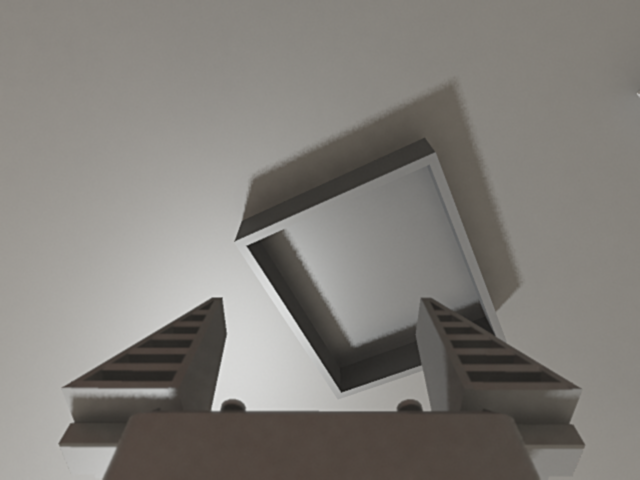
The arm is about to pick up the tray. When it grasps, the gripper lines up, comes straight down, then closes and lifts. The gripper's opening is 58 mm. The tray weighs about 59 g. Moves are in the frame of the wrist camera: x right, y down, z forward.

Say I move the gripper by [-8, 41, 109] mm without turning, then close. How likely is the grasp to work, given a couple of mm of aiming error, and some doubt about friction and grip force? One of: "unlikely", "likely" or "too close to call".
too close to call

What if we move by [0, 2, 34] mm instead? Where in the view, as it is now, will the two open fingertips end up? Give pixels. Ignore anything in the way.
[244, 307] and [398, 307]

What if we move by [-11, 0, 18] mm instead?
[204, 307] and [374, 307]

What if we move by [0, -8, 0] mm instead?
[225, 288] and [418, 288]

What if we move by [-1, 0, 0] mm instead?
[220, 315] and [413, 316]

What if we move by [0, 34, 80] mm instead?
[260, 359] and [381, 359]

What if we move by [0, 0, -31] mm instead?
[197, 338] and [446, 338]

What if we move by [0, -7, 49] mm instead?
[250, 277] and [391, 277]

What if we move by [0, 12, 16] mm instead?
[234, 342] and [407, 343]
